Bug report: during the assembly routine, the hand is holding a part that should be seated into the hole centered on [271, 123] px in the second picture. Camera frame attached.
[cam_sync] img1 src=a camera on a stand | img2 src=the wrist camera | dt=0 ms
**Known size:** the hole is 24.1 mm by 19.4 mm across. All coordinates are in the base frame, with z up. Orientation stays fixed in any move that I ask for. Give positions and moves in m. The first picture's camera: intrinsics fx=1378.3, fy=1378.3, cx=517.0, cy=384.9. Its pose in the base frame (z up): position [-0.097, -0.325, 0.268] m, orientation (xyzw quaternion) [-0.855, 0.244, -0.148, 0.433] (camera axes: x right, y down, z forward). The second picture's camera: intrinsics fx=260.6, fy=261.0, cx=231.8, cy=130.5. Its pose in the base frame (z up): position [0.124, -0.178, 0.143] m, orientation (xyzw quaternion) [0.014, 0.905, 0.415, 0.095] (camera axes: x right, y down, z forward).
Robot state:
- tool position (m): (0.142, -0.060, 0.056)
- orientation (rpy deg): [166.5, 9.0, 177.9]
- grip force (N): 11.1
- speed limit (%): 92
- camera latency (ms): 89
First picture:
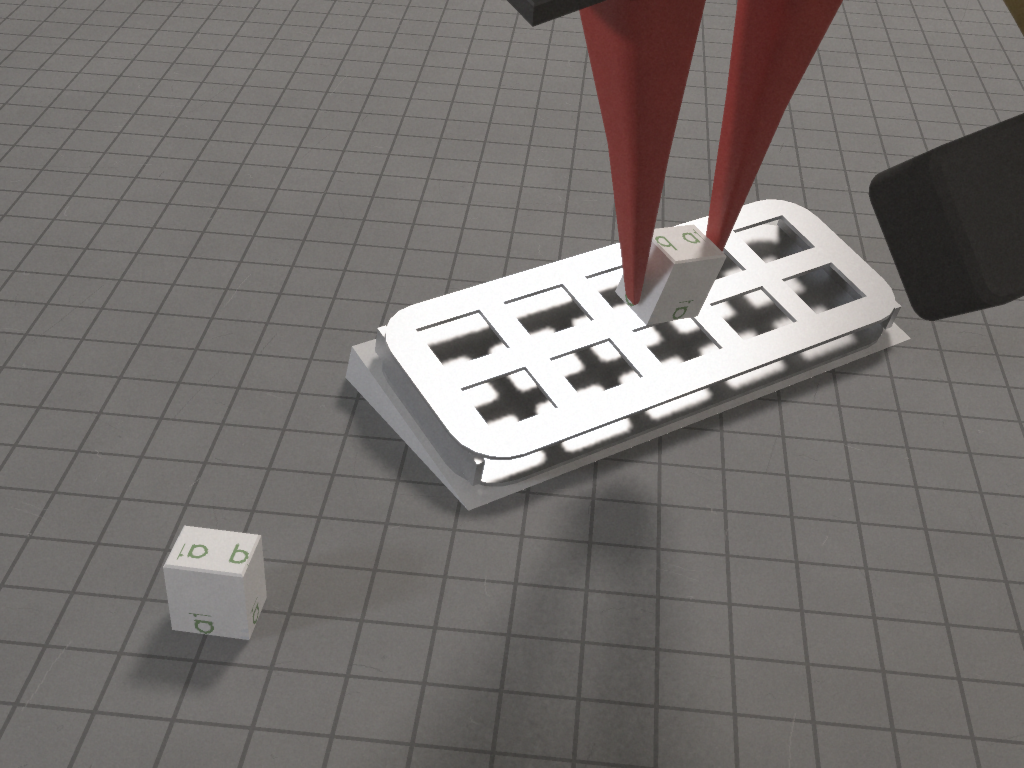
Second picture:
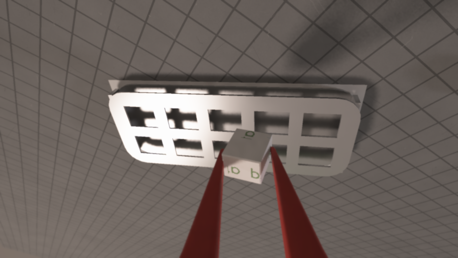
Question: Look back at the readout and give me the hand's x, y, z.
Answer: (0.142, -0.060, 0.056)
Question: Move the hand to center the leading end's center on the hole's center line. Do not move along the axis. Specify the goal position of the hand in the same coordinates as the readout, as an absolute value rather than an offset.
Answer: (0.134, -0.051, 0.058)
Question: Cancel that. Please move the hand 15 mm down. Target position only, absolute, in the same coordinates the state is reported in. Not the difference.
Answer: (0.142, -0.060, 0.041)
